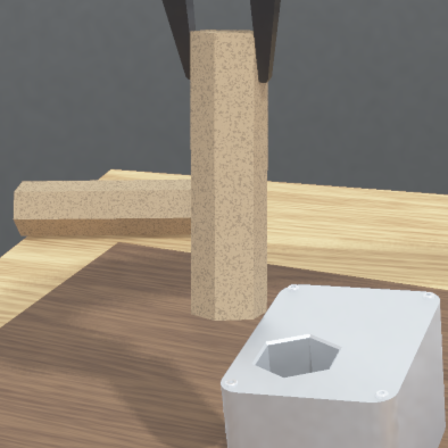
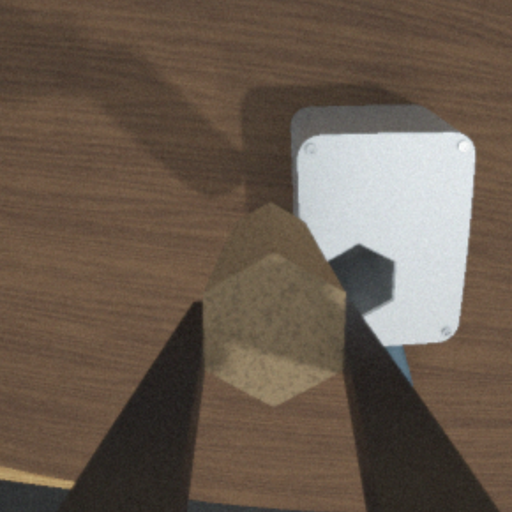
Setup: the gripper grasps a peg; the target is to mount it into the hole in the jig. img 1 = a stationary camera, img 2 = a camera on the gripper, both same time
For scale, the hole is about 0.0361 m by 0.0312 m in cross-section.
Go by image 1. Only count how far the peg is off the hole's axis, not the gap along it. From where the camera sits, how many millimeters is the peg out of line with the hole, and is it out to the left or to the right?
27 mm, to the left
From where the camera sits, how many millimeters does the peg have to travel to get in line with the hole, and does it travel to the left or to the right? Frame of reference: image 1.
27 mm, to the right
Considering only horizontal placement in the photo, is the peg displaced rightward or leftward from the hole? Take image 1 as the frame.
It's displaced leftward.
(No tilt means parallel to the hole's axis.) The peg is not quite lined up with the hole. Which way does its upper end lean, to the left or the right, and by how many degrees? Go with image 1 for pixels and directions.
To the right, 5°
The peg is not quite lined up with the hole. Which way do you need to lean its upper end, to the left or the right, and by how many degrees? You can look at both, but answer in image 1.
To the left, 5°
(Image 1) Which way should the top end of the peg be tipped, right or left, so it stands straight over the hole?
It should be tipped left.
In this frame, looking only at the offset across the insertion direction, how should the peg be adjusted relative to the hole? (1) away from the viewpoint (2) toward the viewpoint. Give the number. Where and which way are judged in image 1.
2
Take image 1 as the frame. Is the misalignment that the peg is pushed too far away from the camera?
Yes
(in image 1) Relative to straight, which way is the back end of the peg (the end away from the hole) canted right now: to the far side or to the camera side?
Far side
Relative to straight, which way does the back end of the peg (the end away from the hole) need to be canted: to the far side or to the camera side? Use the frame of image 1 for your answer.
Camera side
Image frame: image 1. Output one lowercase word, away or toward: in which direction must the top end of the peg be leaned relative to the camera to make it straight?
toward
